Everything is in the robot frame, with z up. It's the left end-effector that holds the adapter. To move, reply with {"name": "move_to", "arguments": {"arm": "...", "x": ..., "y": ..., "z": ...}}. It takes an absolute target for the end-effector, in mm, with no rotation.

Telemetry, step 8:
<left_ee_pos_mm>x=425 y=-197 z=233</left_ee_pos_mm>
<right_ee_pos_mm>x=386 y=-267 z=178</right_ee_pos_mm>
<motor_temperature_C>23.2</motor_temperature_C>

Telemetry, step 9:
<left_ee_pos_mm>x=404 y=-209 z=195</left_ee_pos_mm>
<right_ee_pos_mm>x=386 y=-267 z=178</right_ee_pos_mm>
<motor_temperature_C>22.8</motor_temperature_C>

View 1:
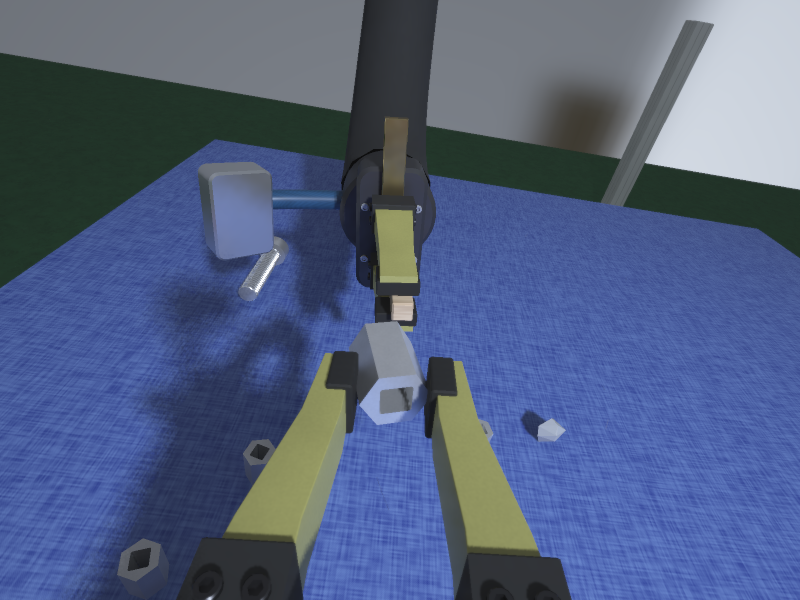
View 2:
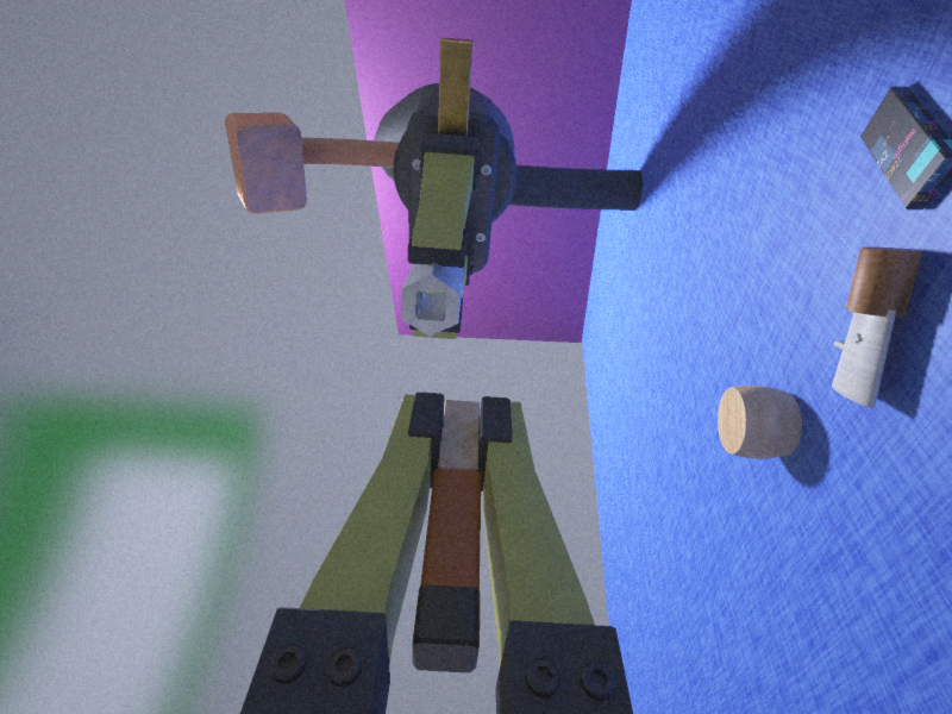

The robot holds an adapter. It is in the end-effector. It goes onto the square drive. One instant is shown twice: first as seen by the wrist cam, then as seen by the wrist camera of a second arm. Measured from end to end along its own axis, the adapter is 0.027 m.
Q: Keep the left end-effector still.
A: {"name": "move_to", "arguments": {"arm": "left", "x": 404, "y": -209, "z": 195}}
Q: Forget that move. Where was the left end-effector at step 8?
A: x=425 y=-197 z=233
